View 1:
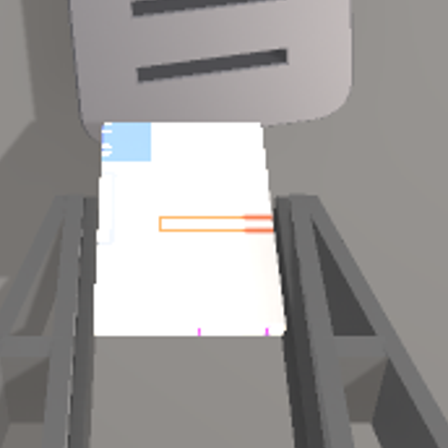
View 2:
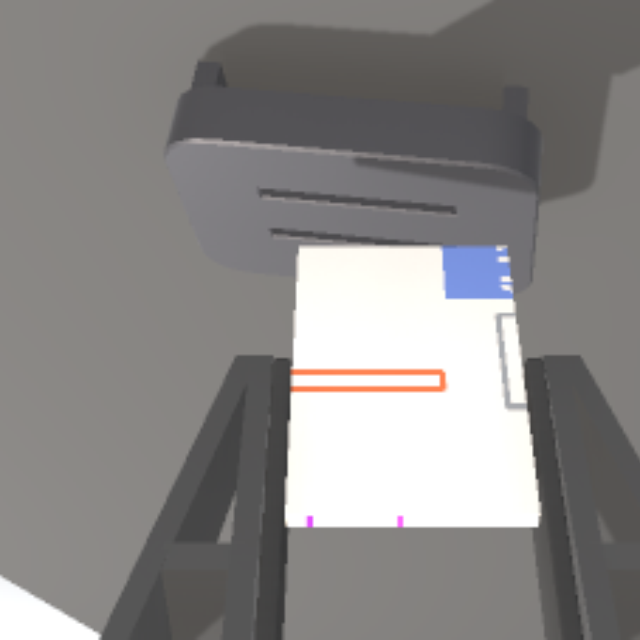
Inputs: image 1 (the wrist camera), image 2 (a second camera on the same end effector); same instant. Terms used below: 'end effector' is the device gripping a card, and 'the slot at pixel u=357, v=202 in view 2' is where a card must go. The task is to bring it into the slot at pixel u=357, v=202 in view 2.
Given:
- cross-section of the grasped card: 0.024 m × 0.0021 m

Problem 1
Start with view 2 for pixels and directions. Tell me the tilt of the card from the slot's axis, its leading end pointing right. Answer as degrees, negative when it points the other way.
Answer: -6

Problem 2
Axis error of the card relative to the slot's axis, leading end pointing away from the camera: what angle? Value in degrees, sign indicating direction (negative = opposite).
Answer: 18

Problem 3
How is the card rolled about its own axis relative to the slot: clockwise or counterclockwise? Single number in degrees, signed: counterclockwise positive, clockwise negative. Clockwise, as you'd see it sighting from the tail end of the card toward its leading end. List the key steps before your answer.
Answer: Across its leading end, its midline runs from (298, 251) to (506, 251)
Matched to the slot, that would run from (299, 255) to (506, 248)
So it's rolled about 3° clockwise
So: -3

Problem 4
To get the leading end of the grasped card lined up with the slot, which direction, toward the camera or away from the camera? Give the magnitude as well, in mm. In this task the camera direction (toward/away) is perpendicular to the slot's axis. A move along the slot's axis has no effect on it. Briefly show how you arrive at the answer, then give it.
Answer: View 2: leading end at (402, 251), slot at (357, 202)
View 1: leading end at (181, 125), slot at (212, 66)
Let g be the gap along the axis, d the offset away from view 2's camera, and s the offset to the right in view 2
s ≈ 6.1 mm
In view 2 it looks 4.7 mm out along the axis: 0.91 g + 0.41 d - 0.01 s = 4.7
In view 1 it looks 6.5 mm out along the axis: 0.51 g - 0.79 d - 0.33 s = 6.5
Solving: g = 7.8 mm, d = -5.7 mm
So: Away, 5.7 mm
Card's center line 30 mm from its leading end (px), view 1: (188, 314)
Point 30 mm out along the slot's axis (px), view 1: (258, 178)
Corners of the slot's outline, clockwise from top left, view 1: (137, 69), (286, 49), (286, 63), (138, 83)
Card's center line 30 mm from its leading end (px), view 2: (411, 501)
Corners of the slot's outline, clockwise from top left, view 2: (259, 189), (455, 207), (455, 216), (261, 198)
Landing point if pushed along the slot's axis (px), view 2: (409, 189)
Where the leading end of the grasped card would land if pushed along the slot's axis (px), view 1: (173, 99)

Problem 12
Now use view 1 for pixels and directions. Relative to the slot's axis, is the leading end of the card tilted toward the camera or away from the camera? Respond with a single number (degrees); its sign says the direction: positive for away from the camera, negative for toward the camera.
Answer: -15

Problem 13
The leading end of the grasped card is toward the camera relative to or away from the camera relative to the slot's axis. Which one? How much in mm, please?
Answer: Away, 3.3 mm

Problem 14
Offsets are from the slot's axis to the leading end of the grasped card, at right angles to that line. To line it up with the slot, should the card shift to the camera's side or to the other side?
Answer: the camera's side
